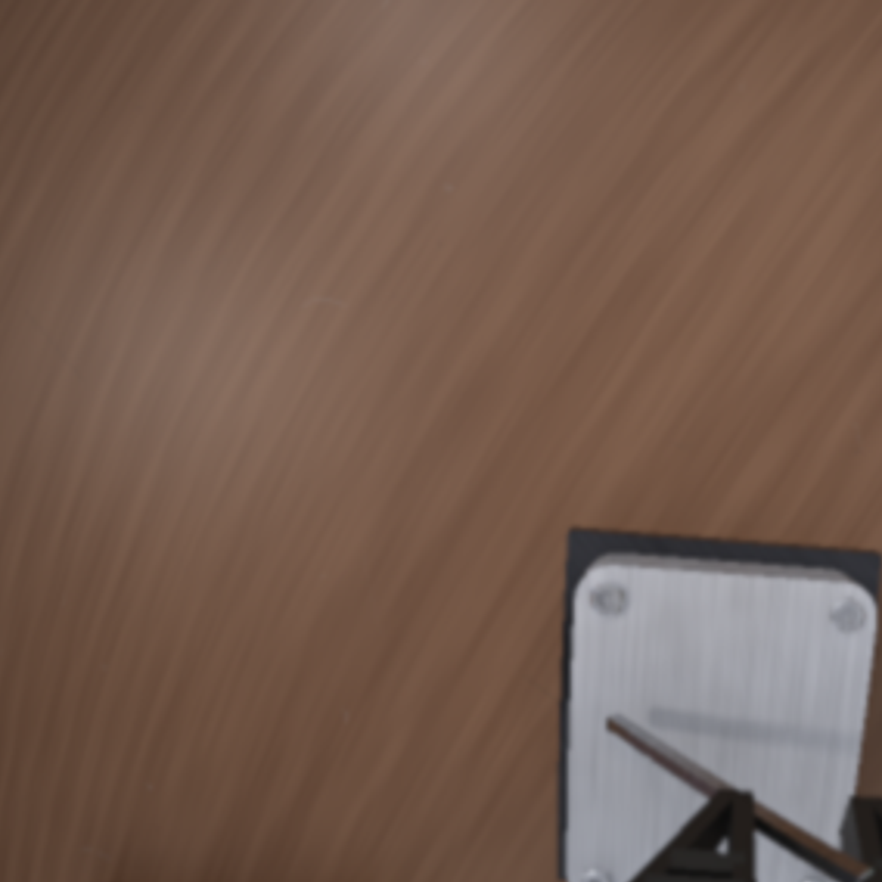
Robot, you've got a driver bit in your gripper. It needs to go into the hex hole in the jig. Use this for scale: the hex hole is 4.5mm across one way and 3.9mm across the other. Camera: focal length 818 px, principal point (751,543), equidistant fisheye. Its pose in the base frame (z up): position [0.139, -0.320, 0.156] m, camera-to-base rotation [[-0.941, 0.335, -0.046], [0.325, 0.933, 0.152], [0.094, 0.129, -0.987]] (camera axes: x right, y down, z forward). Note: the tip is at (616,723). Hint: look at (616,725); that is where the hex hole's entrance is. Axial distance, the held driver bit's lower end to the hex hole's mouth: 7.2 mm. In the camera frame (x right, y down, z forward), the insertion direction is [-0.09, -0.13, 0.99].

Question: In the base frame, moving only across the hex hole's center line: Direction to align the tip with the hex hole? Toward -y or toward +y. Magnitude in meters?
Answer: 0.003 m +y

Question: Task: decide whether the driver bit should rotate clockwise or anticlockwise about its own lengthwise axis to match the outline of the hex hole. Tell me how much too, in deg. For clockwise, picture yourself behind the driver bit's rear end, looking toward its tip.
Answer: Unclear from this view: somewhere between 3.0 degrees anticlockwise and 39.0 degrees anticlockwise. I'd look again from closer, or from another side.

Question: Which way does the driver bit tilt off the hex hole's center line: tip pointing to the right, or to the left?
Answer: Left

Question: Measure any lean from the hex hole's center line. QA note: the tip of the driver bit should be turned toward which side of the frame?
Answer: Right

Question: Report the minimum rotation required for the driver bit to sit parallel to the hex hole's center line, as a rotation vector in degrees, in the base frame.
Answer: [13, 29, 0]

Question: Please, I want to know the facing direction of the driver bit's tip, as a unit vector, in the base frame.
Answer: [0.48, -0.21, -0.85]

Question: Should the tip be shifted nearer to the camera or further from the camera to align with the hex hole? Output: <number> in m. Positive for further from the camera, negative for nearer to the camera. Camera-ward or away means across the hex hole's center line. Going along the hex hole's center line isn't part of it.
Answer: 0.003

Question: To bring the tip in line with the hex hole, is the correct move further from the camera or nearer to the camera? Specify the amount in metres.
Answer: 0.003 m further

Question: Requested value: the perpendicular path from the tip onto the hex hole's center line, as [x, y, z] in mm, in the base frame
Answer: [1.4, 2.6, 0.0]
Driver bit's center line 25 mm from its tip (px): (699,779)
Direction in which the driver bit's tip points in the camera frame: [-0.60, -0.15, 0.78]
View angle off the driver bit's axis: 34.8 degrees
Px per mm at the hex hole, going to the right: 5.7
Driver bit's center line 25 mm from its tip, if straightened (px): (604,784)
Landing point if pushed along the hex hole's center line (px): (618,709)
